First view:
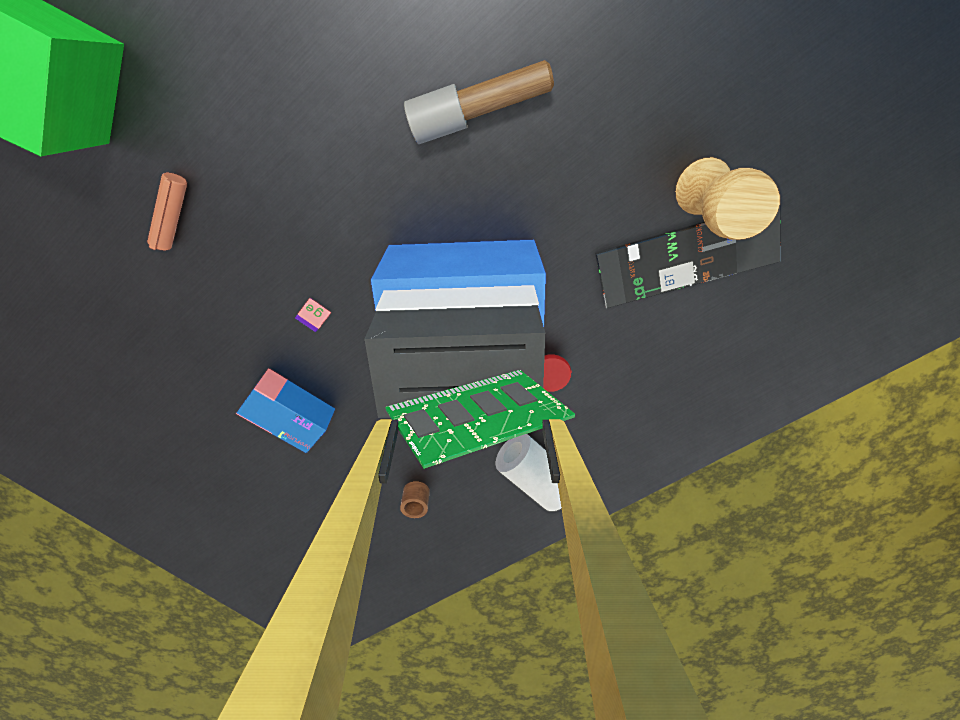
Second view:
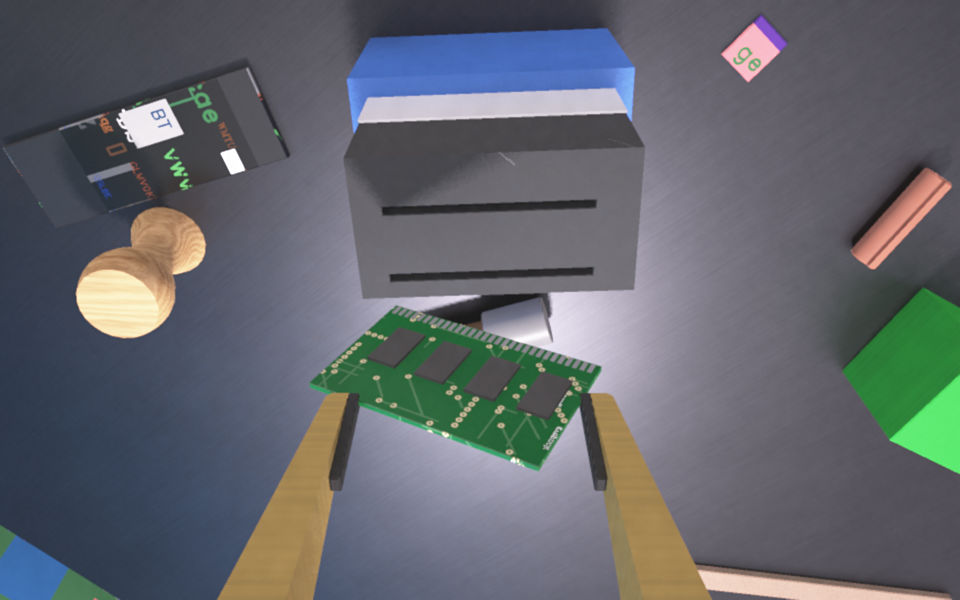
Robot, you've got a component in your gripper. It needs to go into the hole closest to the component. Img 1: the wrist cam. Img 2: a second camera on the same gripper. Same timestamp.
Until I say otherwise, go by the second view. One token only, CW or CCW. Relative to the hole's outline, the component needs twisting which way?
CCW

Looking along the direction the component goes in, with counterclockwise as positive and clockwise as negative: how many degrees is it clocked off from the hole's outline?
-2°

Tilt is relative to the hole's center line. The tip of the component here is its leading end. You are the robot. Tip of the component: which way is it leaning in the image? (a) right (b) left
a
